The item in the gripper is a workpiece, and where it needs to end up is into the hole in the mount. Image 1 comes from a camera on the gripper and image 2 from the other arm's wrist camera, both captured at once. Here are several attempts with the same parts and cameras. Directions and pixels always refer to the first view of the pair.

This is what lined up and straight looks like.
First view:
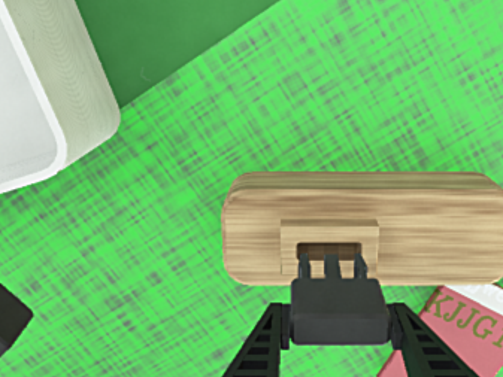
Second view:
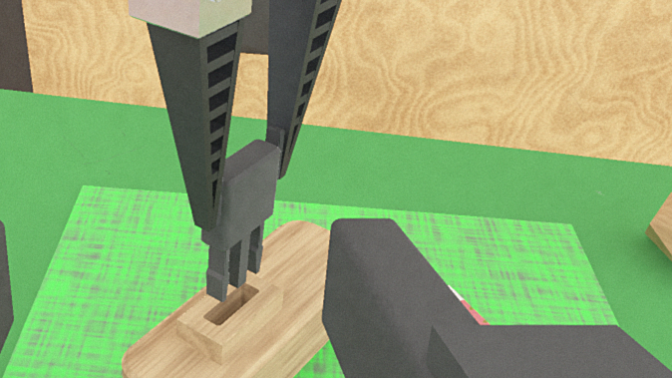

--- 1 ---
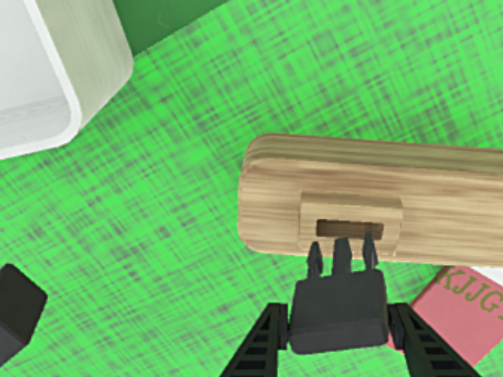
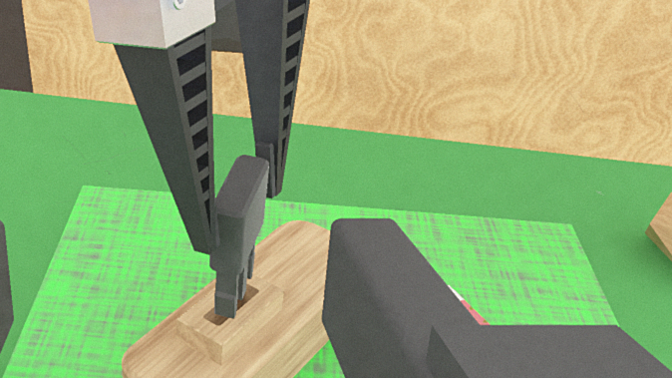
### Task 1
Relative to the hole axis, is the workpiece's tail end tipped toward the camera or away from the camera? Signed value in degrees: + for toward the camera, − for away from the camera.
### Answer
-2
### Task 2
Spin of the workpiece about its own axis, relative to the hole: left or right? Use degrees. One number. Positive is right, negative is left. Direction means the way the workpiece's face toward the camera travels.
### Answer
-19
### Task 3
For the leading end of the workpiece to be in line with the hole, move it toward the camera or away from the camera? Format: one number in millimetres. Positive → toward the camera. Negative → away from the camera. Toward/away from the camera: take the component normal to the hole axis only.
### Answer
+1.4
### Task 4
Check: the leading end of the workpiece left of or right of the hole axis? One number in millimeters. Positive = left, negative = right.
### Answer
+2.5
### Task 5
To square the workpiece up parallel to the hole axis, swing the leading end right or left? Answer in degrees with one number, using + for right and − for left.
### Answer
-6
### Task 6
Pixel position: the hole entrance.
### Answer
x=349, y=229

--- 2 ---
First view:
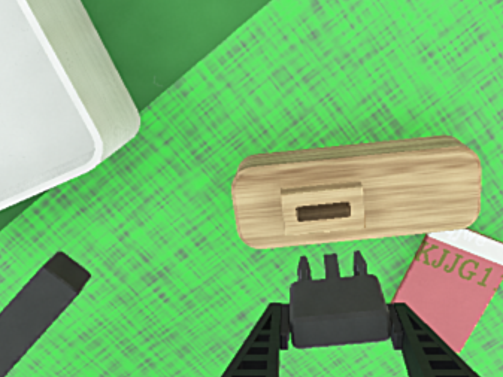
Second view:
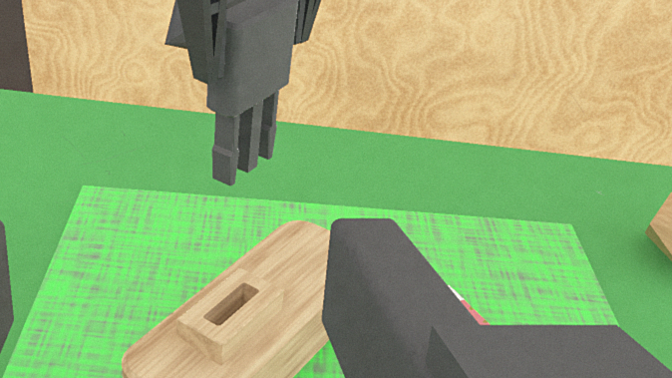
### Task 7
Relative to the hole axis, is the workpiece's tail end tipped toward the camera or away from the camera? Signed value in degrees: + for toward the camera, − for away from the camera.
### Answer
0
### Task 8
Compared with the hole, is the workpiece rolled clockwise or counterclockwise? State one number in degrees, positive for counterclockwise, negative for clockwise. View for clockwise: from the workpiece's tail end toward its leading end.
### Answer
0
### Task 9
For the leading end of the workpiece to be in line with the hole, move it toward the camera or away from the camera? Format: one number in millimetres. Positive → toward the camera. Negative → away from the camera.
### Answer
+0.2
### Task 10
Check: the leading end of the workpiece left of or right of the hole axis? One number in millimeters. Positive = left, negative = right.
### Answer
0.0
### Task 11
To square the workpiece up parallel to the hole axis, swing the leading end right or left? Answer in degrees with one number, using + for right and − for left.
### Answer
0
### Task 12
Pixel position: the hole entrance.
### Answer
x=323, y=211

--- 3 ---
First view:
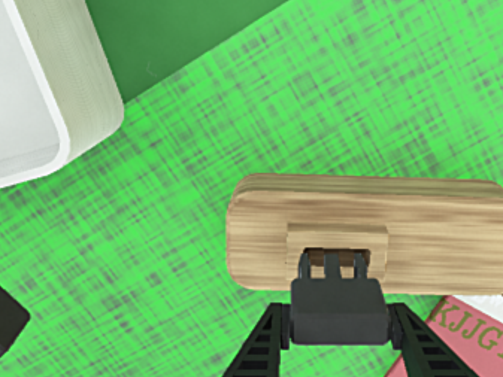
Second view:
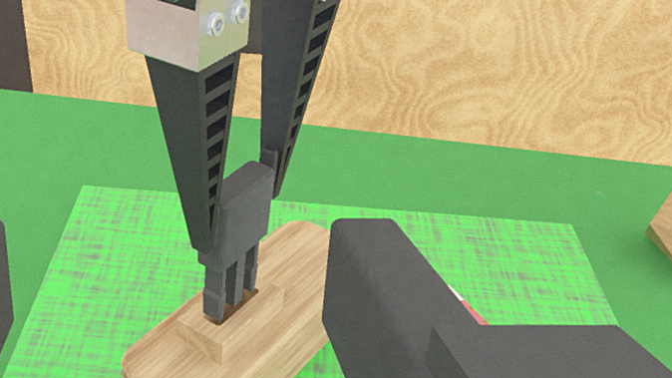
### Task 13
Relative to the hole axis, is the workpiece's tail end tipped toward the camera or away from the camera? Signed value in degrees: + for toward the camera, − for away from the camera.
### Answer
0
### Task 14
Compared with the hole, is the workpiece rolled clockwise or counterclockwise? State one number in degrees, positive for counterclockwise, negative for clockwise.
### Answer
+2
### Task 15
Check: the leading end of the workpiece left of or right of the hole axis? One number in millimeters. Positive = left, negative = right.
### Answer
+2.1
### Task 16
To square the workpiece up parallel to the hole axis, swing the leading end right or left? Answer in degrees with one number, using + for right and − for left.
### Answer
0
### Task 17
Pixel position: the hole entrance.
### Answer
x=336, y=257

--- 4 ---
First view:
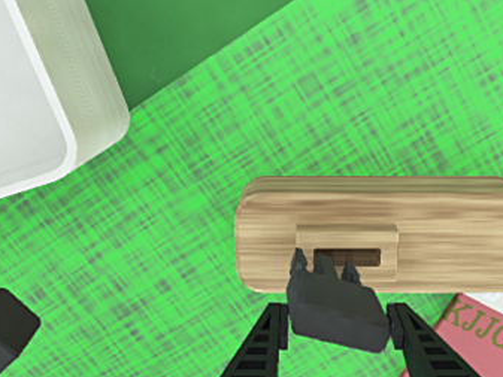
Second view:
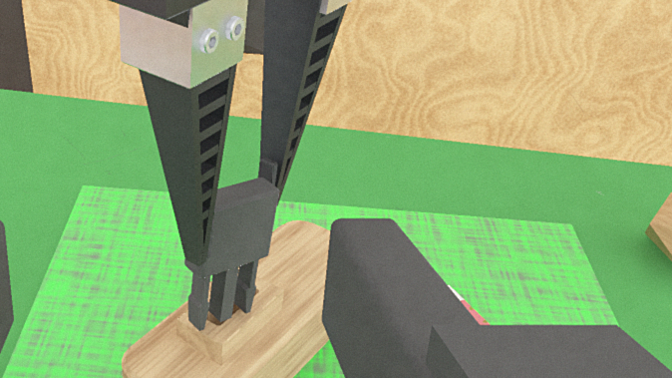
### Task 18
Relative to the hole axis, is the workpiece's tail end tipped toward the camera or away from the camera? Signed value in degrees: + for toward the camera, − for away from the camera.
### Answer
-1
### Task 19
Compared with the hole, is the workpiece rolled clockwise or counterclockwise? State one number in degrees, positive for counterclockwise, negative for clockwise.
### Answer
-18
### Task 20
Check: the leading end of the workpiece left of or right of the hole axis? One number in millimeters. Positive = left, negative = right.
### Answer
+8.2
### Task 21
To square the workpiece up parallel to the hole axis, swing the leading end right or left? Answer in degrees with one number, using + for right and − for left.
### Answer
+5
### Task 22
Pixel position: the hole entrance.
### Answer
x=346, y=257

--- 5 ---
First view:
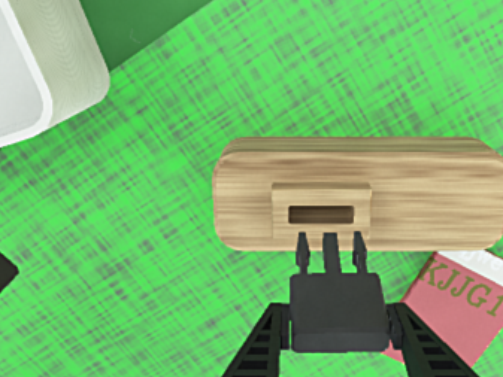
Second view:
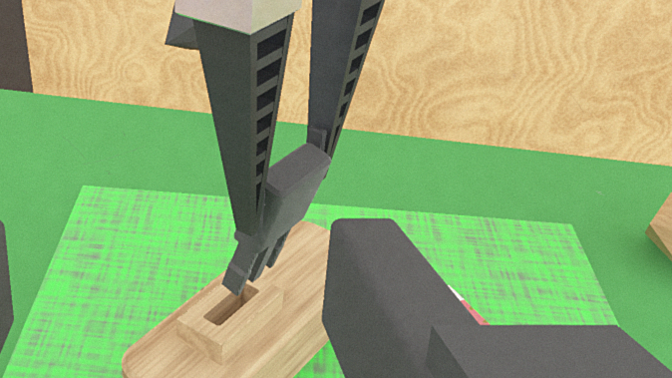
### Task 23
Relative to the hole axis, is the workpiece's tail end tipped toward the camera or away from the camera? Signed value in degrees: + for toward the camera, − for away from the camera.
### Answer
-15
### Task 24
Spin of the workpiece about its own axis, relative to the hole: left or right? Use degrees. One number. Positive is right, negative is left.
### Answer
0
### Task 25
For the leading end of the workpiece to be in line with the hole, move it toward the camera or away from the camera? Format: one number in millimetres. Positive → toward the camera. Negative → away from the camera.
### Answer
+3.8
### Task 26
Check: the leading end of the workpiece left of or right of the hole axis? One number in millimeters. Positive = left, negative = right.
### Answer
-1.6
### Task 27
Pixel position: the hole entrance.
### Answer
x=321, y=214
